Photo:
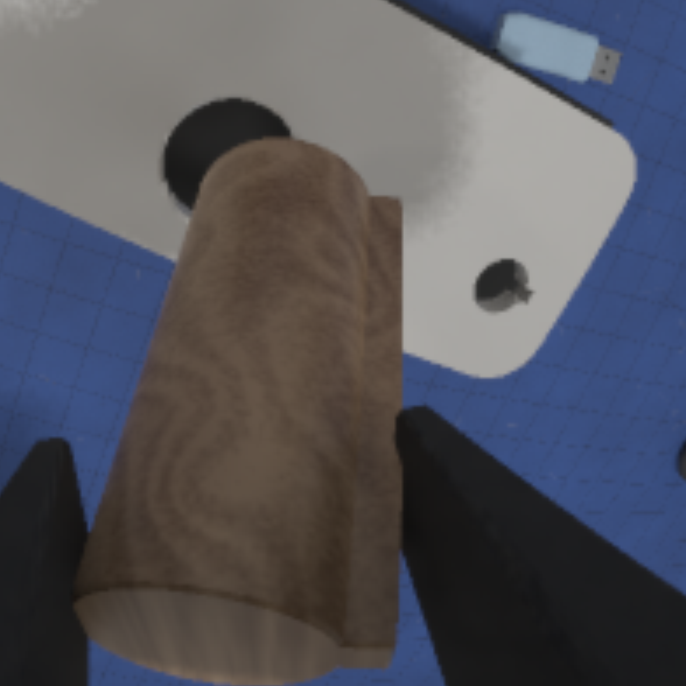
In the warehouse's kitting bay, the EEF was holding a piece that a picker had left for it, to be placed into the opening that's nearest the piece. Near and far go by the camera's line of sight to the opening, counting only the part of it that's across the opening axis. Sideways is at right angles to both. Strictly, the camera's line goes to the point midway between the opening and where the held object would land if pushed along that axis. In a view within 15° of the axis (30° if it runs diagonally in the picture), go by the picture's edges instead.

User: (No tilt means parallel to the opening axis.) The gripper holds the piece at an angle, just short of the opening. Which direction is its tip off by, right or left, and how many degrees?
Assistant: Right, 21 degrees

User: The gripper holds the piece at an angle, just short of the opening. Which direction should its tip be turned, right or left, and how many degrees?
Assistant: Left, 21 degrees

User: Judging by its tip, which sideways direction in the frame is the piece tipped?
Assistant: Right

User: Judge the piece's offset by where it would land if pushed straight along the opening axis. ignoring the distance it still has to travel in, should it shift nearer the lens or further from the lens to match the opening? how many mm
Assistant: further from the lens, 2 mm

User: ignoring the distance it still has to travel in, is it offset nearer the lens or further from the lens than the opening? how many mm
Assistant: nearer the lens, 2 mm

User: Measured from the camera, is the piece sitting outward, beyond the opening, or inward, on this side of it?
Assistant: Inward

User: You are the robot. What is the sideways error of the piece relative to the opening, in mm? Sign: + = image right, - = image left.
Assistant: +6 mm

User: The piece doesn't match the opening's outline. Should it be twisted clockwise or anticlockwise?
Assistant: clockwise

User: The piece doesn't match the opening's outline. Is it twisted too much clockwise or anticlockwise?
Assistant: anticlockwise

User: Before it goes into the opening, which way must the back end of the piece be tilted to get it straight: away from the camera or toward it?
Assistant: The back end must be tilted 11° toward the camera.

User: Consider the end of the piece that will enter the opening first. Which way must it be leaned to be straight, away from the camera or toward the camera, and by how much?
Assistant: Away from the camera, 11°

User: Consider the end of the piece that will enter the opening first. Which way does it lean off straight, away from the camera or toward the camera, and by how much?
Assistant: Toward the camera, 11°
